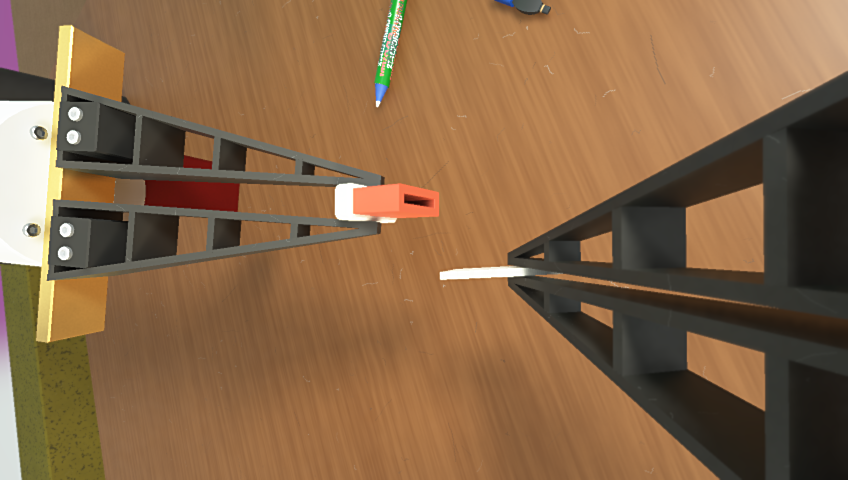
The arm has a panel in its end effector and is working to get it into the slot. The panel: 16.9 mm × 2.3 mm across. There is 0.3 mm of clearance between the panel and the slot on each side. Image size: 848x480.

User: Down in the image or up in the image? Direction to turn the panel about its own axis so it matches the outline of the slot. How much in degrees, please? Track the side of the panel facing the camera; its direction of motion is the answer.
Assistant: Up, 1 degree
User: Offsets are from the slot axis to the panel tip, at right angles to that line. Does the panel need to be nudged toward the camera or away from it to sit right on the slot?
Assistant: Toward it
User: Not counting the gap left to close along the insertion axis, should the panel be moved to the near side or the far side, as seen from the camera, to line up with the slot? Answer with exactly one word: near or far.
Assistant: near
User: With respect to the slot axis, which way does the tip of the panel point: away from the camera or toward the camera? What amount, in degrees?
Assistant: Toward, 10 degrees
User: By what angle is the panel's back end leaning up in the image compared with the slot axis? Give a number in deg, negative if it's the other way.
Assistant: +4
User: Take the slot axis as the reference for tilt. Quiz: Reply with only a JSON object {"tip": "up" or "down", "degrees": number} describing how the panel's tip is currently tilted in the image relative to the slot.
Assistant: {"tip": "down", "degrees": 4}
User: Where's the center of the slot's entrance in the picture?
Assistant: (420, 201)
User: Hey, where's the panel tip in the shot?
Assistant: (448, 274)
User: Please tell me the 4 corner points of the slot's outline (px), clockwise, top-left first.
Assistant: (404, 193), (434, 199), (434, 207), (404, 203)
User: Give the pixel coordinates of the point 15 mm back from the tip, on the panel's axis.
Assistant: (492, 271)
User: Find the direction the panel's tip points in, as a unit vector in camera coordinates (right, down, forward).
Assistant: [-0.92, 0.08, 0.38]
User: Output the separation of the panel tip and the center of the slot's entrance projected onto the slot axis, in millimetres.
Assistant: 1.6 mm
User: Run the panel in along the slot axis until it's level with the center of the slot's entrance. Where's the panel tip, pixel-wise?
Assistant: (444, 273)
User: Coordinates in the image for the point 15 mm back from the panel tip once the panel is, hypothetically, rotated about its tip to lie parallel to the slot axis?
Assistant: (489, 275)
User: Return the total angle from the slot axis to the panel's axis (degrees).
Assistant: 11 degrees
